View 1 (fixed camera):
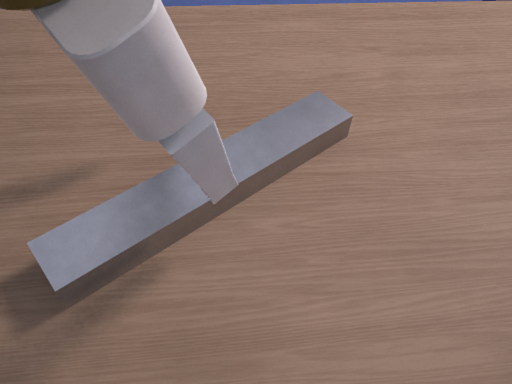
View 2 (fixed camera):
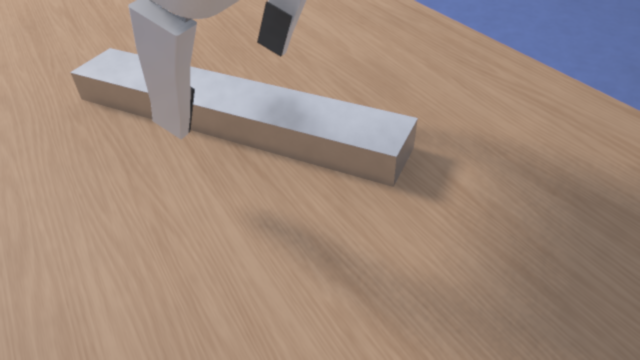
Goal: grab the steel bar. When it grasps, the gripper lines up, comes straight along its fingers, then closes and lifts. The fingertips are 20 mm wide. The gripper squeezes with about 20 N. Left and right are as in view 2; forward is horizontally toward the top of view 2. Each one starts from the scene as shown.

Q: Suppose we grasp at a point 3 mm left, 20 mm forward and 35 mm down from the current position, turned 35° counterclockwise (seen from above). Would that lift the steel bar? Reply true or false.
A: false

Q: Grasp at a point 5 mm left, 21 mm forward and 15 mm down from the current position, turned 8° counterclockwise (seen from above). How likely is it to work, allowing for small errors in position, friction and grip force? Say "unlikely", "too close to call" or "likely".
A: unlikely

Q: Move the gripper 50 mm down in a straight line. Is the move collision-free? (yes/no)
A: no

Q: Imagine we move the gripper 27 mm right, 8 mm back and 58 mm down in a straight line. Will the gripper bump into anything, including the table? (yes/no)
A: yes
